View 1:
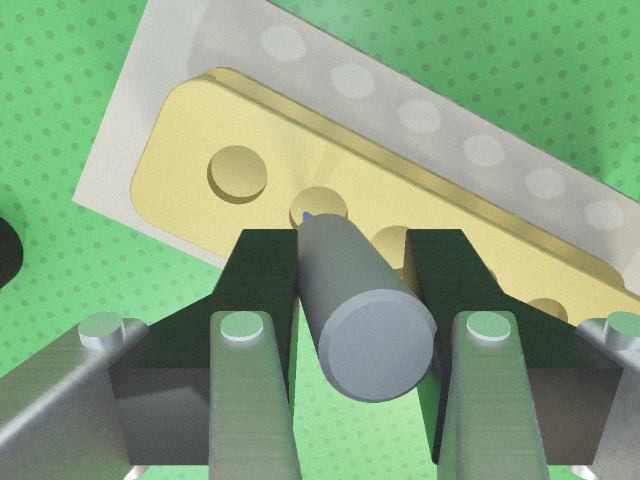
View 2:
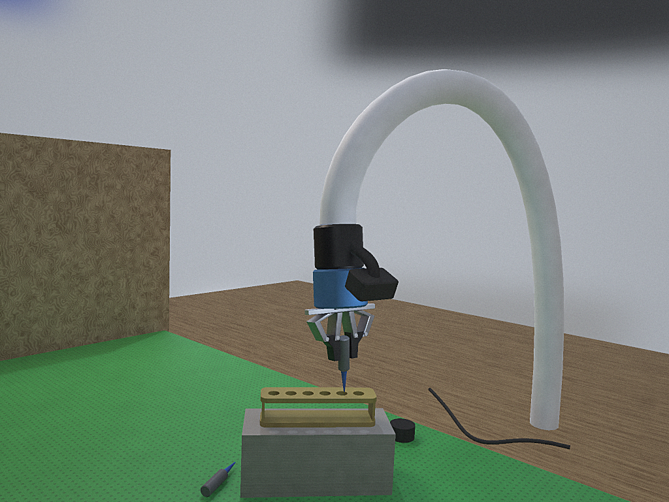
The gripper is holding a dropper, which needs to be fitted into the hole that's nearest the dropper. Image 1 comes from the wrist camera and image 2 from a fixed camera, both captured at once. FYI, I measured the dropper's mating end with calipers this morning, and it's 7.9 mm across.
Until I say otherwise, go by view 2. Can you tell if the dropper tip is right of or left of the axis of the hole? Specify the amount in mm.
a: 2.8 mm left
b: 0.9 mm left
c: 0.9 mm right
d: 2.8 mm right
d
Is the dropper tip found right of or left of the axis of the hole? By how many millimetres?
Right, 2.8 mm
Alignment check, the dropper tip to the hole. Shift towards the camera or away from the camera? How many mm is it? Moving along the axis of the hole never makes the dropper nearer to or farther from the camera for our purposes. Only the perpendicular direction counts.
Towards, 1.0 mm
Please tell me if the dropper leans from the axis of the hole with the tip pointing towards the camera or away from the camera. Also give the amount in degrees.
Away, 9°
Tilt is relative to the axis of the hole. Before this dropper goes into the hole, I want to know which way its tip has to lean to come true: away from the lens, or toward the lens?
Toward the lens
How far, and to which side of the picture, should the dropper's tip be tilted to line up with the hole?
3° to the left
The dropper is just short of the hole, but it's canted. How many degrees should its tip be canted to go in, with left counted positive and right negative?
+3°
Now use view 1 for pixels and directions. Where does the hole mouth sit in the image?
[318, 214]
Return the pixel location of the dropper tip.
[305, 214]
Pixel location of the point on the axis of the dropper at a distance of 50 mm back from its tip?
[345, 286]
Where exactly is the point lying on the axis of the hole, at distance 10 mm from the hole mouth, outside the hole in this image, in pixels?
[318, 229]
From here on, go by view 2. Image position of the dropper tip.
[344, 391]
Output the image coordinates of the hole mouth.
[341, 393]
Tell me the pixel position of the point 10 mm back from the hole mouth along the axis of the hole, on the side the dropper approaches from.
[342, 385]
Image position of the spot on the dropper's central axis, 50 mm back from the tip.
[343, 354]
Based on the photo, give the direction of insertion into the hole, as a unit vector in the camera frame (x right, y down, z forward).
[-0.04, 0.99, 0.11]
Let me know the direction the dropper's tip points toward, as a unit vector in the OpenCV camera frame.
[0.02, 0.96, 0.27]
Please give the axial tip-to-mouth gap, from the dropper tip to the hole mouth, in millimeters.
2.2 mm
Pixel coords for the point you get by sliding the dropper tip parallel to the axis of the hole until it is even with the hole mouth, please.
[344, 393]
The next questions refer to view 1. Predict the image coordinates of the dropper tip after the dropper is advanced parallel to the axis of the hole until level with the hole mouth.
[306, 211]
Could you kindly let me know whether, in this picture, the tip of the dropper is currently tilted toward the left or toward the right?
The tip is tilted toward the left.
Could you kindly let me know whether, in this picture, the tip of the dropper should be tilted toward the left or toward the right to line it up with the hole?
The tip should be tilted toward the right.
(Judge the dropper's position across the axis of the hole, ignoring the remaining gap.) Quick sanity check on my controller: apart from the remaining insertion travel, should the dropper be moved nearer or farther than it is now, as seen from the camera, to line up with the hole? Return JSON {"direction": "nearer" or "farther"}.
{"direction": "farther"}
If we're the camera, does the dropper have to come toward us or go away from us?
away from us
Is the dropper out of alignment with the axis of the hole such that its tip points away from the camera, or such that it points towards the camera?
Away
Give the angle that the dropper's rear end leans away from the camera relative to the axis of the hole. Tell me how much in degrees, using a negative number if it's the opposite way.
-6
